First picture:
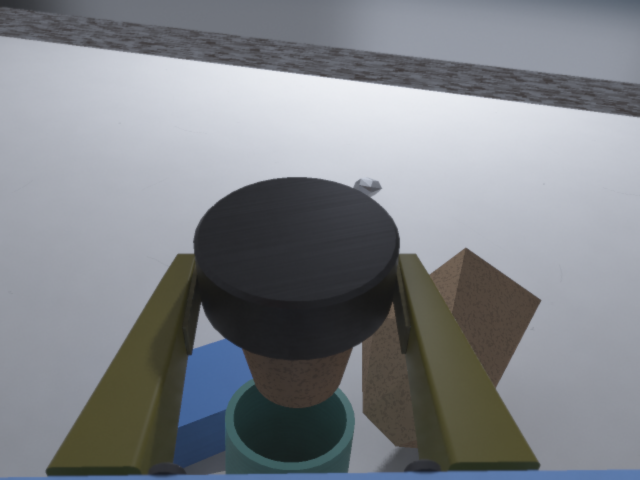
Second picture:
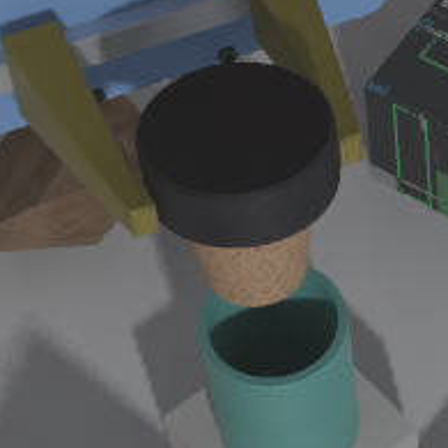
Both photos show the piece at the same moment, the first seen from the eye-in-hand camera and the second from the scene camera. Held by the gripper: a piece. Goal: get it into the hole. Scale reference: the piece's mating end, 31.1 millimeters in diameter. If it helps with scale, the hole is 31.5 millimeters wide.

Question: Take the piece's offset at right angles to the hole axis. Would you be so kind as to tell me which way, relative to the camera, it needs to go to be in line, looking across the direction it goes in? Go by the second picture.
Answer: Toward the camera
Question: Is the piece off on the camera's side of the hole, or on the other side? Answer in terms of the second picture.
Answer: the other side
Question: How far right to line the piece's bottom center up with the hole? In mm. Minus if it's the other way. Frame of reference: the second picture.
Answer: +1.6
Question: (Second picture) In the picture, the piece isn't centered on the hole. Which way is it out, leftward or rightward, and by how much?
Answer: Leftward, 1.6 mm
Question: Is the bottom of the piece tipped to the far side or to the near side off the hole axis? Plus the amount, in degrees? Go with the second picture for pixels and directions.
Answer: Near side, 8°
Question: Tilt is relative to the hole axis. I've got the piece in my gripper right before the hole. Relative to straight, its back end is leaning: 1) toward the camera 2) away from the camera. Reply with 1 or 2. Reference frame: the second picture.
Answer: 2
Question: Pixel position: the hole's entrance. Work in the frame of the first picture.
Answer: (290, 415)
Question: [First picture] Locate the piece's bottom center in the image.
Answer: (297, 369)
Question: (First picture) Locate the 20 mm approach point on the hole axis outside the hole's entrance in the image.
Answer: (293, 361)
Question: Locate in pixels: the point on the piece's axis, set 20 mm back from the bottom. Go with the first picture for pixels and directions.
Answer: (297, 315)
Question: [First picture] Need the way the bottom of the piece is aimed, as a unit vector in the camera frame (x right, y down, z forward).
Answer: [-0.02, 0.77, 0.63]
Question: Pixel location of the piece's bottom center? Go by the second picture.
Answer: (256, 269)
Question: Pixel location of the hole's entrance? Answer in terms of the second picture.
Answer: (272, 321)
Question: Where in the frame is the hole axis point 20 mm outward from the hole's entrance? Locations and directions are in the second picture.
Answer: (264, 275)
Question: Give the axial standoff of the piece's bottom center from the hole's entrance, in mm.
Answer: 19.7 mm
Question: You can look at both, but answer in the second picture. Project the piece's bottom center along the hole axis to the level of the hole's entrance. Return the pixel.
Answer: (264, 315)
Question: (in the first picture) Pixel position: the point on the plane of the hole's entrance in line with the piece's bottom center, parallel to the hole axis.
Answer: (294, 422)
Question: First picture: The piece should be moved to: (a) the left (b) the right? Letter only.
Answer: a
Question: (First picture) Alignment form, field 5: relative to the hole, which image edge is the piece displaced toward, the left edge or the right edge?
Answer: Right edge
